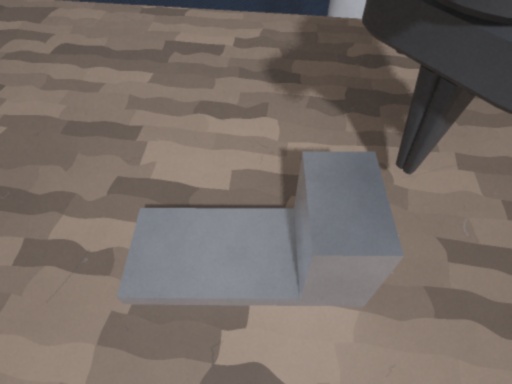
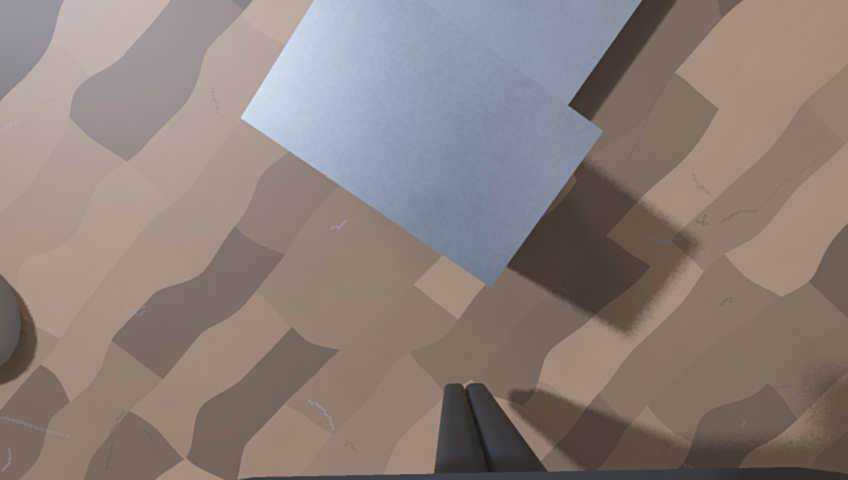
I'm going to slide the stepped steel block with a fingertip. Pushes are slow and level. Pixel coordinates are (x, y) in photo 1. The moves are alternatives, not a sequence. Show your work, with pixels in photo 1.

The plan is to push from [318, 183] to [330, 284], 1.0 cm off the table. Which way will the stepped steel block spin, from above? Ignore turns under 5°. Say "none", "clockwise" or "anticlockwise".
Center of mass: [292, 239]
Looking along the push, its line passes 2.0 cm left of the center of mass.
Pushing on the left turns it clockwise.
Answer: clockwise

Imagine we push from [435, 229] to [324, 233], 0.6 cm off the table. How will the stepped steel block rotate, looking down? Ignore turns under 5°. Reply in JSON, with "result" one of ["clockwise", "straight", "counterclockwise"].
Center of mass: [292, 239]
Looking along the push, its line passes 1.3 cm right of the center of mass.
Pushing on the right turns it counterclockwise.
Answer: {"result": "counterclockwise"}

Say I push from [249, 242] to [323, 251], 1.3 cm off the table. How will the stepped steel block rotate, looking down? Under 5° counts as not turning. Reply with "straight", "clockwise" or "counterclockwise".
Center of mass: [292, 239]
The line of the push goes through the center of mass.
That leaves almost no lever to turn it.
Answer: straight

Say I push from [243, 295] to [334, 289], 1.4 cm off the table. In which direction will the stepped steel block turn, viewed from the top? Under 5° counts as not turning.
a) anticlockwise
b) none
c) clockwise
Center of mass: [292, 239]
Looking along the push, its line passes 2.5 cm right of the center of mass.
Pushing on the right turns it counterclockwise.
Answer: a

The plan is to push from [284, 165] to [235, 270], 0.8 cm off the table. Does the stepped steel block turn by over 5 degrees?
Center of mass: [292, 239]
Looking along the push, its line passes 2.5 cm right of the center of mass.
Pushing on the right turns it counterclockwise.
Answer: Yes
